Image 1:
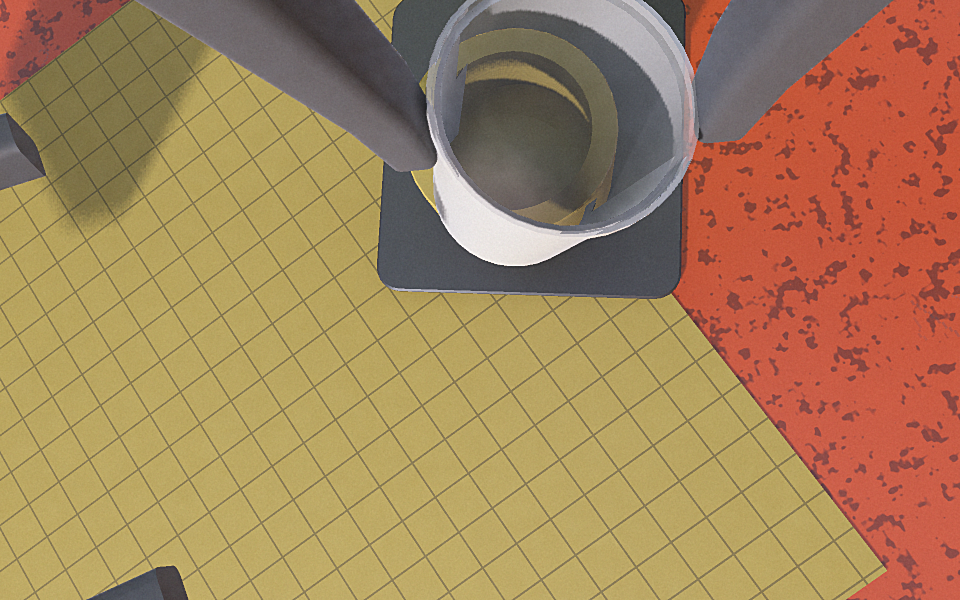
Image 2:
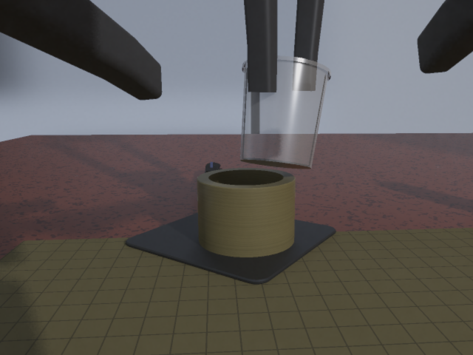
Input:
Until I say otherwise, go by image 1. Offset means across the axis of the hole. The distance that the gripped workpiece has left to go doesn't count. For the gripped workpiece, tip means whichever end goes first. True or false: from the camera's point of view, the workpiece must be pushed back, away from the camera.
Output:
True
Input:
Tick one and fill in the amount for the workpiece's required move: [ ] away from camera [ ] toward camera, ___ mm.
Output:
Away from camera, 17 mm
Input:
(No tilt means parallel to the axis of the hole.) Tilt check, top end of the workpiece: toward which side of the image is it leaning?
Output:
Right
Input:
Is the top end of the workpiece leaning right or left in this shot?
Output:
Right.
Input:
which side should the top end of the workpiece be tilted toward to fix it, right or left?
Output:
left
